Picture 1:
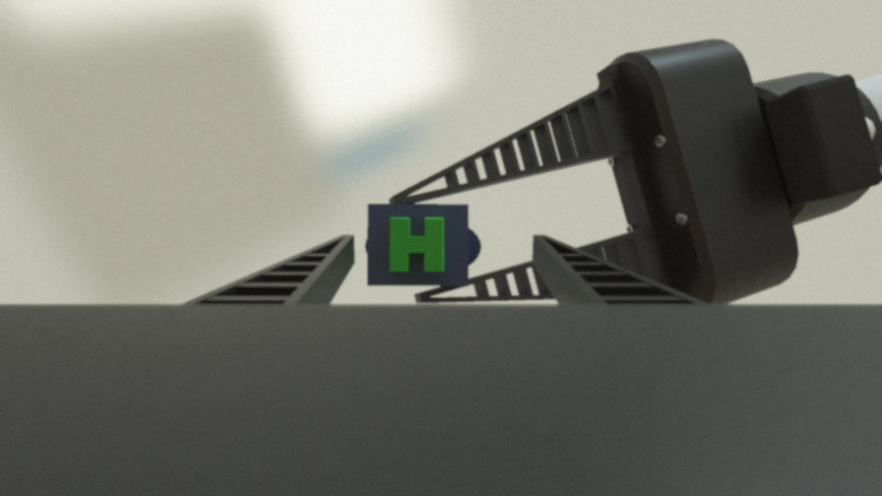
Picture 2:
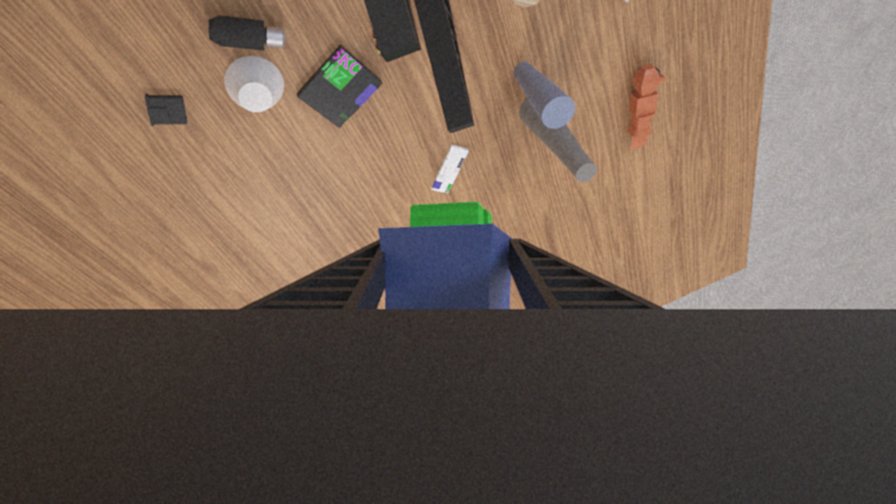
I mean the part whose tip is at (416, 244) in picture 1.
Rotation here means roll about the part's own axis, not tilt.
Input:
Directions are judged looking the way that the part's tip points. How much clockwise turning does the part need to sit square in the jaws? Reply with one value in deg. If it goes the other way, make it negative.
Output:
15

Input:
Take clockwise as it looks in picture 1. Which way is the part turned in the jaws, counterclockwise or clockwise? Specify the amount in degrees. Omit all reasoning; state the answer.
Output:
clockwise, 15 degrees
